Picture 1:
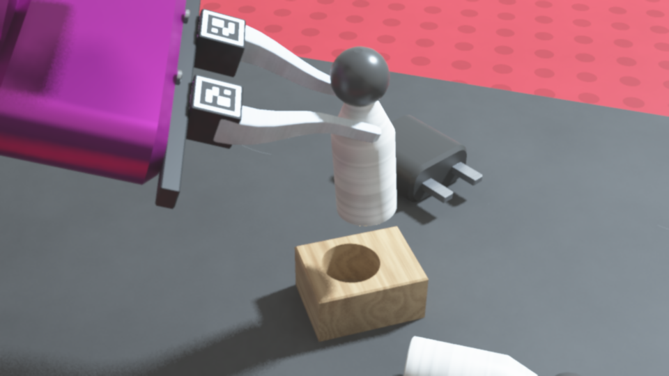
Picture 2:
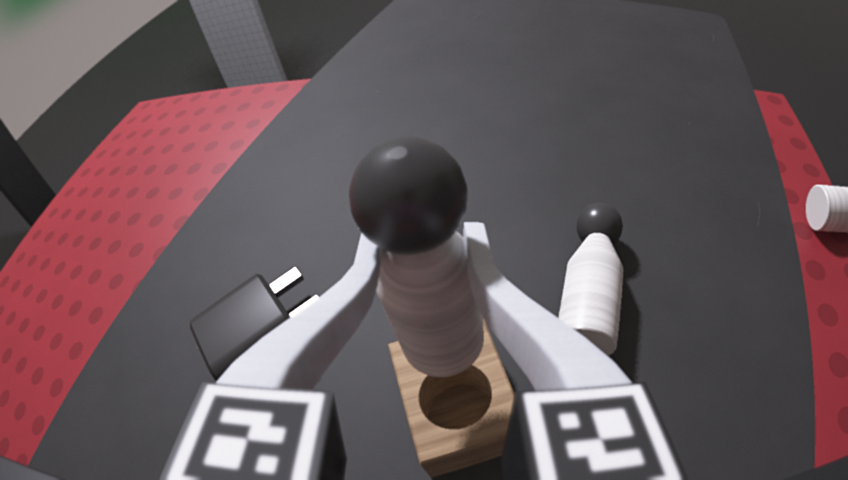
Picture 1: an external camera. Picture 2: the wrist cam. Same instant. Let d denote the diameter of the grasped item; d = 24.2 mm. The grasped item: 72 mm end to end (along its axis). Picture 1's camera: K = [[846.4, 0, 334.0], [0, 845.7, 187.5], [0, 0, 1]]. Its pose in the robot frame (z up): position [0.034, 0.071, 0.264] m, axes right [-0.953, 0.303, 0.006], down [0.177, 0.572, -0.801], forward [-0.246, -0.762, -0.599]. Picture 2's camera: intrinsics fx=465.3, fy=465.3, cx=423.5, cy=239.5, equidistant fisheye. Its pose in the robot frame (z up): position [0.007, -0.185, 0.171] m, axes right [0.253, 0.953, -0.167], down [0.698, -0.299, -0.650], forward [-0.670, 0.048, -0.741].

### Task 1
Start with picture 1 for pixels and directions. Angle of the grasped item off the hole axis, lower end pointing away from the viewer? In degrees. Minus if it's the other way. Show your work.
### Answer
Lower end at (366, 207)
50 mm back along its center line: (361, 103)
If it were straight, that would be at (370, 100)
The difference has a component of 2.7 px toward the viewer
At about 1.4 px/mm, that's 2.7 / 1.4 = 1.9 mm
Its rear end leans asin(1.9 / 50) = 2° that way, so its lower end points away from the viewer
So: 2

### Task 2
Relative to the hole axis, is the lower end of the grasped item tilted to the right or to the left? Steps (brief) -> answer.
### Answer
Lower end at (366, 207)
50 mm back along its center line: (361, 103)
If it were straight, that would be at (370, 100)
The difference has a component of 9.0 px to the left
At about 2.71 px/mm, that's 9.0 / 2.71 = 3.3 mm
Its rear end leans asin(3.3 / 50) = 4° that way, so its lower end points to the right
So: right

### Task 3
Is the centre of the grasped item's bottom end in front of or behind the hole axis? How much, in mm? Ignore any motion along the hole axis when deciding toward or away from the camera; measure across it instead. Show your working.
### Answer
Picture 1: lower end at (366, 207), hole at (350, 262)
Picture 2: lower end at (442, 338), hole at (455, 394)
Let g be the gap along the axis, d the offset away from picture 1's camera, and s the offset to the right in picture 1
s ≈ 5.7 mm
In picture 1 it looks 22.5 mm out along the axis: 0.75 g + 0.67 d - 0.01 s = 22.5
In picture 2 it looks 1.2 mm across the axis (right is positive): -0.95 d + 0.32 s = 1.2
Solving: g = 29.5 mm, d = 0.7 mm
So: 0.7 mm behind
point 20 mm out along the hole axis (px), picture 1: (351, 226)
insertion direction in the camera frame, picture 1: [-0.01, 0.80, 0.60]
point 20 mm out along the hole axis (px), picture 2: (447, 370)
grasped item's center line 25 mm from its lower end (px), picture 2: (432, 296)
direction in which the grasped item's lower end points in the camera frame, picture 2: [0.13, 0.60, 0.79]
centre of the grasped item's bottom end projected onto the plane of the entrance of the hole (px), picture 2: (454, 379)
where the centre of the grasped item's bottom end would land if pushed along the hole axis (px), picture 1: (364, 262)
